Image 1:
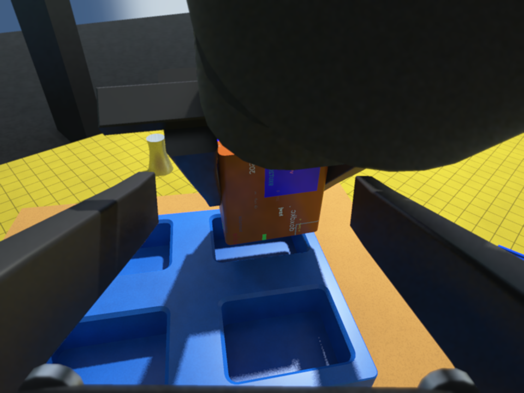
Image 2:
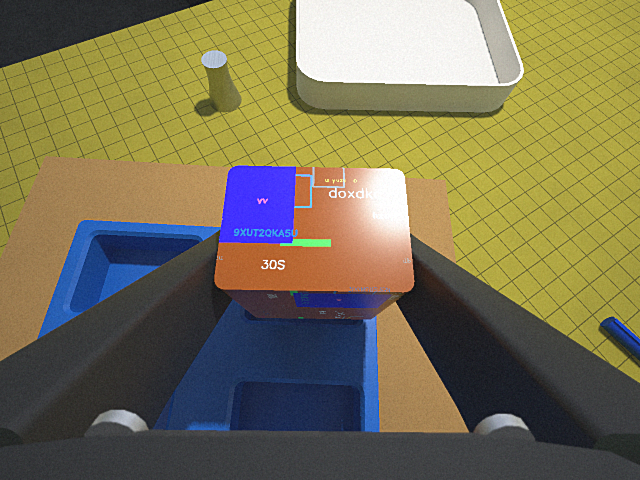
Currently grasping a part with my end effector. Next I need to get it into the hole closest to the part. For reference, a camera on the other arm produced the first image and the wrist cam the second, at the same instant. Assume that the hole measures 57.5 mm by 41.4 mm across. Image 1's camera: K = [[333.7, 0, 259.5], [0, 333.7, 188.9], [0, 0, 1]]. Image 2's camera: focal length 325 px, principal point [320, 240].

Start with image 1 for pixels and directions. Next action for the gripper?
Swing the part's tail end 2 degrees away from the camera, pivoting on its bottom. Move the part 5.1 mm left. Then slide it straight in.
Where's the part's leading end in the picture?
[266, 215]
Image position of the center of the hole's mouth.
[257, 232]
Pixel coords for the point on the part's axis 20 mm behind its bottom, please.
[266, 190]
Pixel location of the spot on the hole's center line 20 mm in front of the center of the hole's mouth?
[258, 208]
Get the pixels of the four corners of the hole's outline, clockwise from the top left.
[211, 216], [291, 208], [309, 249], [216, 261]
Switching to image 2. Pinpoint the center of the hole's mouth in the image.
[304, 281]
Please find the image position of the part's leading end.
[314, 275]
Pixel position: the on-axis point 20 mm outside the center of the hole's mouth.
[304, 269]
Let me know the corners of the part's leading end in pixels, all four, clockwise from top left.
[258, 234], [372, 236], [376, 319], [251, 317]
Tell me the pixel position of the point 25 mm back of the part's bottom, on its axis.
[315, 259]
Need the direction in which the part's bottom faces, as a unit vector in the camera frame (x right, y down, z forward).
[-0.02, 0.35, 0.93]
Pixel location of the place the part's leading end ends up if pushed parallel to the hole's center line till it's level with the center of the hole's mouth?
[313, 283]
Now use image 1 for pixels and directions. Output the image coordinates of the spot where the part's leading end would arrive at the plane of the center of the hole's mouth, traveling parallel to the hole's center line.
[265, 232]
